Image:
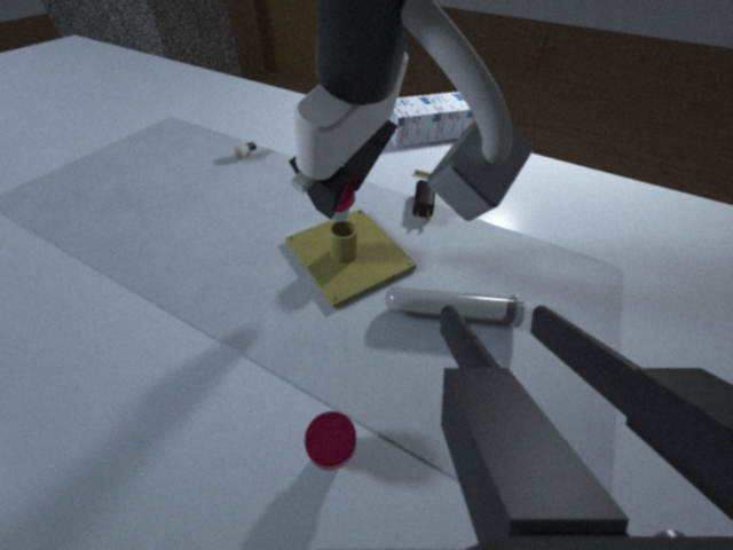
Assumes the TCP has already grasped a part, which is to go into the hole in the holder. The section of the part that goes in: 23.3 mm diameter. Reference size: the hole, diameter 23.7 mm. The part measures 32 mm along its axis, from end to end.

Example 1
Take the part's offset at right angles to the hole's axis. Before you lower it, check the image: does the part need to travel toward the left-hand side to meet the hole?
No
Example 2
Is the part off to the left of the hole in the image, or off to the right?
It's off to the left.
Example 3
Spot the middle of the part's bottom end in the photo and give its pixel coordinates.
(339, 214)
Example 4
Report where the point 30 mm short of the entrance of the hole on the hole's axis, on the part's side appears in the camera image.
(342, 203)
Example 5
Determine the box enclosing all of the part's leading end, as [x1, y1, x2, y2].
[329, 206, 349, 222]
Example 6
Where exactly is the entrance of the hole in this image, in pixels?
(343, 228)
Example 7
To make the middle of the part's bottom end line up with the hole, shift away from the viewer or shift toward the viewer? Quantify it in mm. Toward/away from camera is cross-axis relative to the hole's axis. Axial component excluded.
Away, 4.2 mm
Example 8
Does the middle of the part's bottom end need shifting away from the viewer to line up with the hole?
Yes
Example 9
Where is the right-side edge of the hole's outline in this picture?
(355, 228)
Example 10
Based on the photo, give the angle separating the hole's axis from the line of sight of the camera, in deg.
49 degrees
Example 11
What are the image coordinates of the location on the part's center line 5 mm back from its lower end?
(338, 210)
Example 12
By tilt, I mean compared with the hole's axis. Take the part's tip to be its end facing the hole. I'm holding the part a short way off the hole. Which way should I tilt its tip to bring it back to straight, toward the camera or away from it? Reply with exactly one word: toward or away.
toward
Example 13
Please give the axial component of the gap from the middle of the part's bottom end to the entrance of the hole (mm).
21.2 mm
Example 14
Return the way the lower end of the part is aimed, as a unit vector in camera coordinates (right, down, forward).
[0.03, 0.50, 0.87]
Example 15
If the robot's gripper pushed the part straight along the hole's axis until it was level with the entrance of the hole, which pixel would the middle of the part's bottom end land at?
(339, 231)
